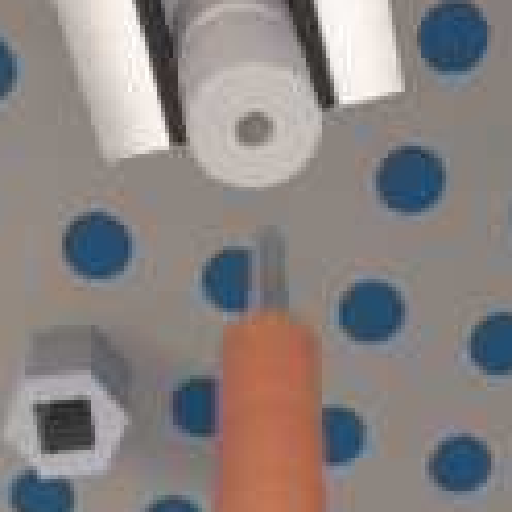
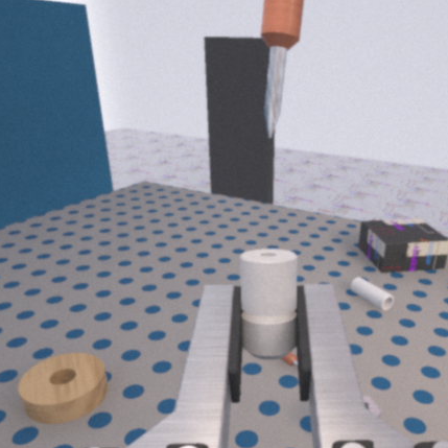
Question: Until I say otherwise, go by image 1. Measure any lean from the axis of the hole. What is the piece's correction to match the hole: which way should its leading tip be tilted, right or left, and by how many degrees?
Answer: Left, 7 degrees
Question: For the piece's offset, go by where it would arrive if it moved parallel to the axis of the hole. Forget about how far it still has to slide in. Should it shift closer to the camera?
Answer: No
